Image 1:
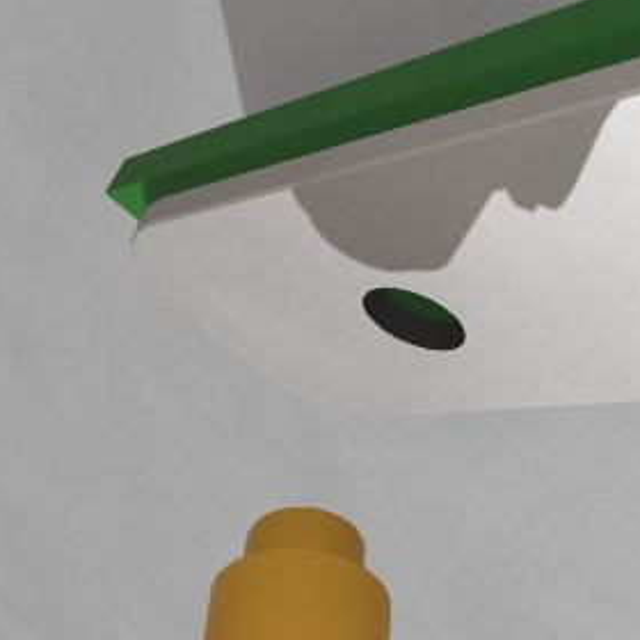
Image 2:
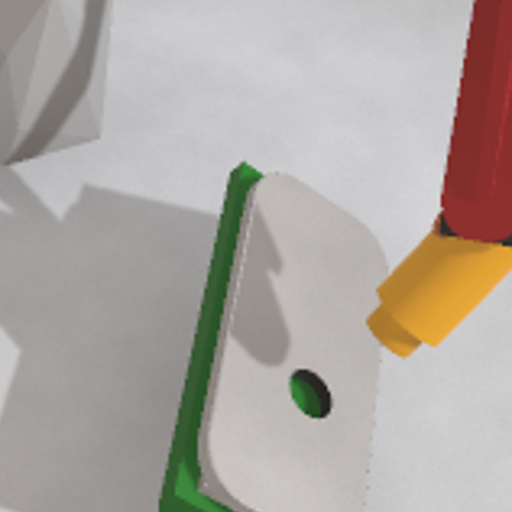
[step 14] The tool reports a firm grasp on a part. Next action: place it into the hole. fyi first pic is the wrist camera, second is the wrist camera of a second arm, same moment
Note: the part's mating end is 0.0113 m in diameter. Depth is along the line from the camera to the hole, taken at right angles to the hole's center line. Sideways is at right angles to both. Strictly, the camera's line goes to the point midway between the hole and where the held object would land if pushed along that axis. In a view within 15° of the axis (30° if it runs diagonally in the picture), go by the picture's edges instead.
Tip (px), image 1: (305, 541)
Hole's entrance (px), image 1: (413, 319)
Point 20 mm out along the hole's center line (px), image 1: (343, 492)
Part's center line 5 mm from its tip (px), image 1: (301, 589)
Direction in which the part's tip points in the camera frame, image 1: [0.06, -0.59, 0.80]
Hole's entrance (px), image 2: (310, 393)
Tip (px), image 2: (386, 338)
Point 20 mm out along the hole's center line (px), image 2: (373, 352)
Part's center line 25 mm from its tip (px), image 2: (473, 247)
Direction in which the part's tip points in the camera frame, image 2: [-0.64, 0.69, 0.33]
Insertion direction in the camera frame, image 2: [-0.62, 0.44, 0.65]
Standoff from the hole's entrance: 26 mm
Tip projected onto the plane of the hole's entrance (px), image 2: (304, 392)
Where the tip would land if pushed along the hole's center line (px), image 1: (400, 312)
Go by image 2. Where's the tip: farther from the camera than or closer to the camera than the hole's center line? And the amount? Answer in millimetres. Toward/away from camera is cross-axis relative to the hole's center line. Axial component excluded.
Closer, 1 mm
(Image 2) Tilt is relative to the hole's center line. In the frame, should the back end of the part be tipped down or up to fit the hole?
down
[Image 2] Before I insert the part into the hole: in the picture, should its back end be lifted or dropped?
Dropped
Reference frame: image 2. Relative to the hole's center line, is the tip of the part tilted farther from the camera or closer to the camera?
Closer
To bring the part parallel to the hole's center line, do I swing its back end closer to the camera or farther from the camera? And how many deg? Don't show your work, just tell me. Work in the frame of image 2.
Closer, 20.5°
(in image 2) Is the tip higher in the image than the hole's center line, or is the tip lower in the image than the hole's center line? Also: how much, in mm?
Higher, 1 mm
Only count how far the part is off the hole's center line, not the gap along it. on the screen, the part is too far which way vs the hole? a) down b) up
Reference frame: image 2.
b
